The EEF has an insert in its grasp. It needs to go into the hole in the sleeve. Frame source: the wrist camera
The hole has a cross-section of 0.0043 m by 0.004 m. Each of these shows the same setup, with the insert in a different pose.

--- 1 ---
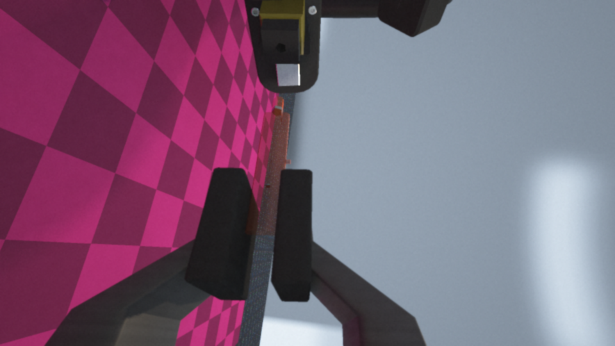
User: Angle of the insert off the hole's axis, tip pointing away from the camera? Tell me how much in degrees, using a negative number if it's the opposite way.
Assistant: -1
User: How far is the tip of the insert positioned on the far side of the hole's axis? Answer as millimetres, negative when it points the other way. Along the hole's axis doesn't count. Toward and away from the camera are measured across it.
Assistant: 3.4
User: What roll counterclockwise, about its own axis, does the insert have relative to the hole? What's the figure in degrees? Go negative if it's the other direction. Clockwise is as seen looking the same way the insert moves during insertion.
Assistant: 0
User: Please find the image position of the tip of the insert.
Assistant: (278, 99)
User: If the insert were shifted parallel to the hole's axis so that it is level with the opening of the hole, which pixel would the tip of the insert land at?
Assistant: (284, 56)
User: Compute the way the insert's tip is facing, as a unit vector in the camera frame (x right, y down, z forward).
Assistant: [0.02, -0.83, 0.55]

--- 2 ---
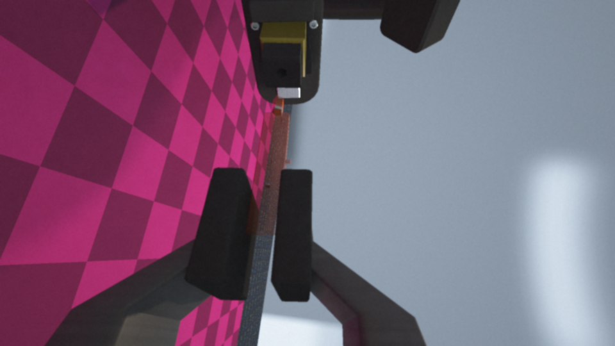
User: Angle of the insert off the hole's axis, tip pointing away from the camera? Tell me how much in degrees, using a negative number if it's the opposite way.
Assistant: 0
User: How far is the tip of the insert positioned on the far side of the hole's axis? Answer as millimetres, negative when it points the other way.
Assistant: 0.0
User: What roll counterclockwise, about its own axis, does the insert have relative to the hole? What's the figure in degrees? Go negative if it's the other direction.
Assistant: 0
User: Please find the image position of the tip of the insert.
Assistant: (278, 99)
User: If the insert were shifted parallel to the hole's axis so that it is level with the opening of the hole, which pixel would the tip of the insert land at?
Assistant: (282, 72)
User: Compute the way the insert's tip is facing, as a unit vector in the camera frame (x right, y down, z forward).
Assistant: [0.02, -0.83, 0.55]

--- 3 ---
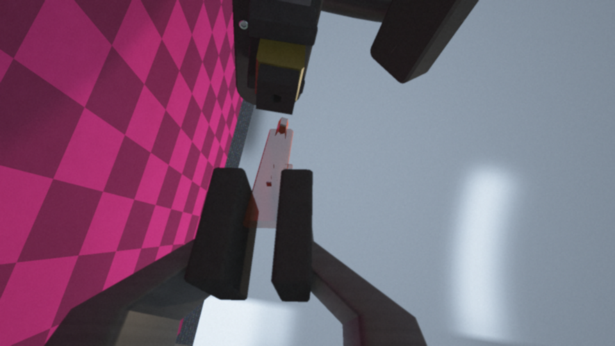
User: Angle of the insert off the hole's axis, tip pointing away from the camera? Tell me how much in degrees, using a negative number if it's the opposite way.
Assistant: 18
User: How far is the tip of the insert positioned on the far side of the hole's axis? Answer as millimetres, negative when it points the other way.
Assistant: 6.9
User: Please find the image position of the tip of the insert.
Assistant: (283, 121)
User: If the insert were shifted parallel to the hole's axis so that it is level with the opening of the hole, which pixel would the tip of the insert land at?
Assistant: (284, 113)
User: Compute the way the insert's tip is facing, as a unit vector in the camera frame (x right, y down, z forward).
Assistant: [0.04, -0.66, 0.75]

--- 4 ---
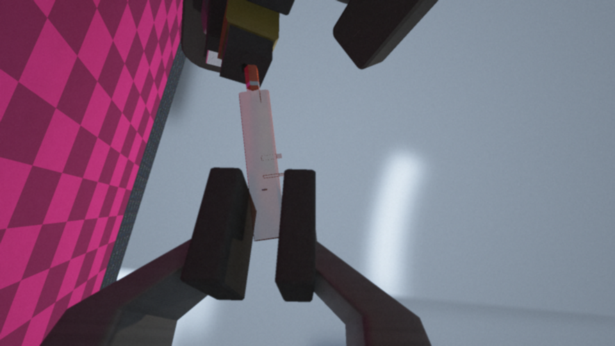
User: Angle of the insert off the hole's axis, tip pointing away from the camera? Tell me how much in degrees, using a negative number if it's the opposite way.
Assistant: -16
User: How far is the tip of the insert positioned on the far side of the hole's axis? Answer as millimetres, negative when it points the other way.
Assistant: -8.4
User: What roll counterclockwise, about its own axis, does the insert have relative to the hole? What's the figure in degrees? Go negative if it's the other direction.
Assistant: 26
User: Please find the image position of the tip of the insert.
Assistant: (251, 67)
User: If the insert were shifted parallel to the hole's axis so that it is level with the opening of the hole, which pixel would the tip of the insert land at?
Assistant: (252, 48)
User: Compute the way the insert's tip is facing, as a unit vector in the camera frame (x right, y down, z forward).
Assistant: [-0.13, -0.98, 0.12]

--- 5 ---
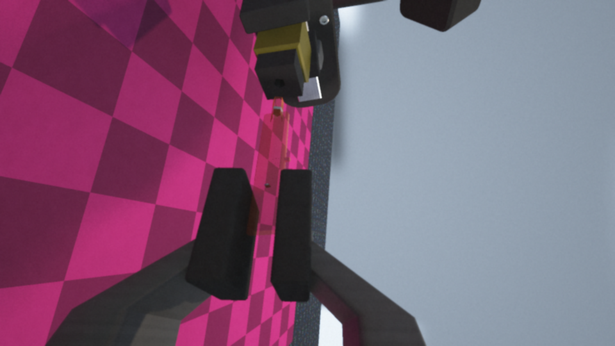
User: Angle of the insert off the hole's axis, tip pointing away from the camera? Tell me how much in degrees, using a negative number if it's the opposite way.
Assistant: 3
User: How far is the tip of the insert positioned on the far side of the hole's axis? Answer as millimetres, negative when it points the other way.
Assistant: 1.6
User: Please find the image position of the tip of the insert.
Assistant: (278, 100)
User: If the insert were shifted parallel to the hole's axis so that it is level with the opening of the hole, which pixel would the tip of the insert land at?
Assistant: (280, 87)
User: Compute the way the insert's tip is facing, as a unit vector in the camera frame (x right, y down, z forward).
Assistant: [0.02, -0.83, 0.56]

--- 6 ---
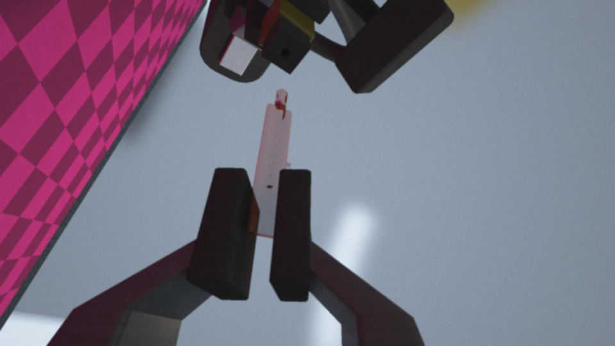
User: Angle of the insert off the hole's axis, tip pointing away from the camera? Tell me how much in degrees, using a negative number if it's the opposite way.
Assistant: -7
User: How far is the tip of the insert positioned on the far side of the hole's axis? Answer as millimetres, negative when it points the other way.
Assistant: 0.0
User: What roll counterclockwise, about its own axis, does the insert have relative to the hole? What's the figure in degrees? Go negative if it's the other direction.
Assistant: 9
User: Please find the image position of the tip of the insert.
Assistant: (282, 92)
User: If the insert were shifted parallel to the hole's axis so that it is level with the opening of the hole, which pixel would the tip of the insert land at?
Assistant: (285, 52)
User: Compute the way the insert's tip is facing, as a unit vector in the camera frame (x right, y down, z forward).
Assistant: [0.06, -0.88, 0.47]
